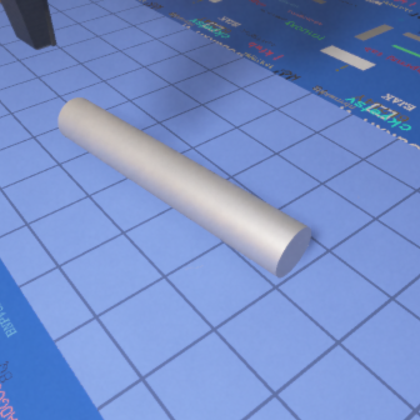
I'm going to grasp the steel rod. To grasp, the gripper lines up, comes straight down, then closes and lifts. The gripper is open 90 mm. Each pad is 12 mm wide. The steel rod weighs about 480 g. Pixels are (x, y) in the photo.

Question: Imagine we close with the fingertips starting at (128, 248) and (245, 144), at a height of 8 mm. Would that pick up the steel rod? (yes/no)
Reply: yes
